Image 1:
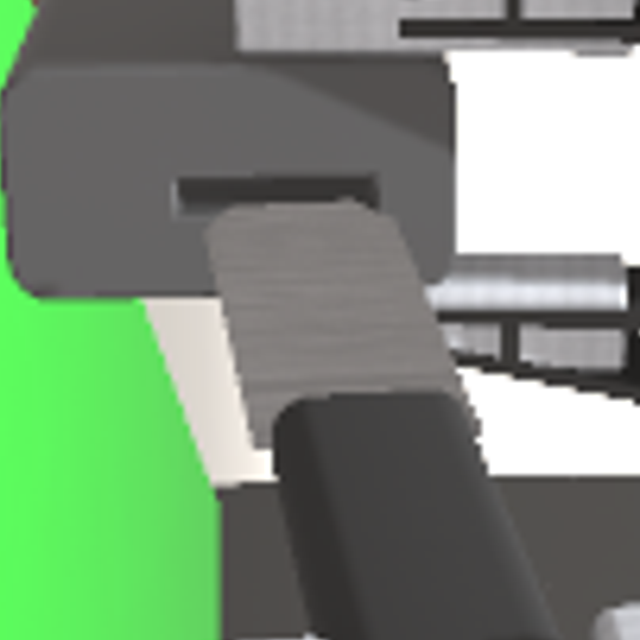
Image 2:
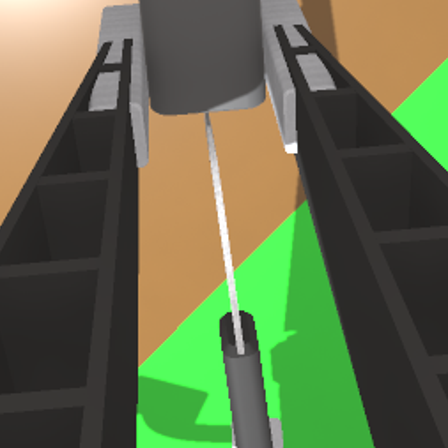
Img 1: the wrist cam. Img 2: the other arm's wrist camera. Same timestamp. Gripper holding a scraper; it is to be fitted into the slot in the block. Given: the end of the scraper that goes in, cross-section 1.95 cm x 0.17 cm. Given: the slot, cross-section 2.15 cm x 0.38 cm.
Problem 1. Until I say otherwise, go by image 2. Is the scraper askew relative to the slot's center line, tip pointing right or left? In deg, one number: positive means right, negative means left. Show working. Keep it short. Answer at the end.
Tip at (207, 115)
50 mm back along its center line: (232, 293)
If it were straight, that would be at (220, 281)
The difference has a component of 10.6 px right
At about 3.8 px/mm, that's 10.6 / 3.8 = 2.8 mm
Its rear end leans asin(2.8 / 50) = 3° that way, so its tip points left
=> -3
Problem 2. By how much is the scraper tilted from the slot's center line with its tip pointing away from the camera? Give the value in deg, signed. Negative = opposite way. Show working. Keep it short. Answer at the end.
Tip at (207, 115)
50 mm back along its center line: (232, 293)
If it were straight, that would be at (220, 281)
The difference has a component of 13.4 px closer to the camera
At about 2.77 px/mm, that's 13.4 / 2.77 = 4.8 mm
Its rear end leans asin(4.8 / 50) = 6° that way, so its tip points farther from the camera
=> 6
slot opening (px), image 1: (275, 196)
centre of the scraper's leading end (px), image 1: (293, 206)
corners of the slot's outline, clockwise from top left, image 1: (176, 183), (373, 177), (374, 210), (178, 216)
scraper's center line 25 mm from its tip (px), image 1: (320, 290)
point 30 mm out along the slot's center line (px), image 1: (275, 279)
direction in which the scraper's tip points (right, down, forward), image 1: [-0.16, -0.45, 0.88]
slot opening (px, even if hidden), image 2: (210, 72)
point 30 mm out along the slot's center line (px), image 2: (219, 178)
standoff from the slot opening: 10.4 mm
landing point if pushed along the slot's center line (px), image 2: (203, 77)
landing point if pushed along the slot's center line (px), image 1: (292, 180)
